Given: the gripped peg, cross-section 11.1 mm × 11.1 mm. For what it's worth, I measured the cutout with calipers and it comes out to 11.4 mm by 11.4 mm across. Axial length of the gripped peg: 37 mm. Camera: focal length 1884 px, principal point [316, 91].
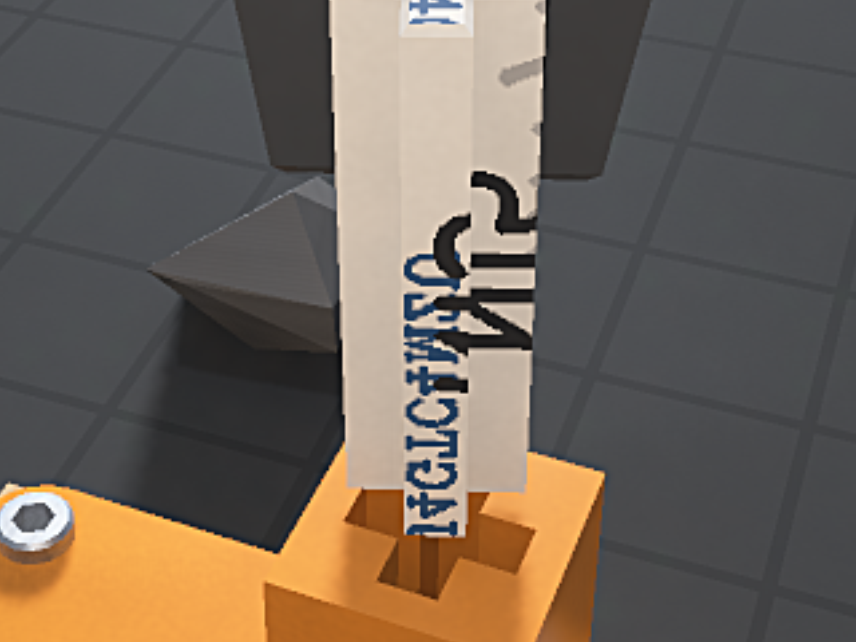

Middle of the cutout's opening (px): [439, 525]
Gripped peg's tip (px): [436, 474]
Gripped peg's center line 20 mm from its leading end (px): [437, 227]
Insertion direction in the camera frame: [0.02, 0.83, 0.55]
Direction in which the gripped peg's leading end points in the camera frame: [0.03, 0.82, 0.57]
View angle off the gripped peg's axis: 44.1°
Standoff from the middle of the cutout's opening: 1.4 mm
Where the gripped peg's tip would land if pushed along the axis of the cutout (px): [436, 490]

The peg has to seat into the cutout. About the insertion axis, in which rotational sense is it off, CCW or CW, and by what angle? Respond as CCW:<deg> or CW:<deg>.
CCW:19.4

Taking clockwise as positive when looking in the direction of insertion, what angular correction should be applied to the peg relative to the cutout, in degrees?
19.4°

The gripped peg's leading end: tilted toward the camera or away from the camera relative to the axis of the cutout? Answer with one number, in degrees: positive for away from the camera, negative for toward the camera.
1.0

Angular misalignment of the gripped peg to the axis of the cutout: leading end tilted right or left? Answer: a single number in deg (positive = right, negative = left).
0.8

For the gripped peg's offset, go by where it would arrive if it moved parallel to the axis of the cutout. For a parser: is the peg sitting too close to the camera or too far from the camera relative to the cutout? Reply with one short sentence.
It is too far from the camera.

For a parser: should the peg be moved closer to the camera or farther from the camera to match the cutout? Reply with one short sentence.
It should be moved closer to the camera.
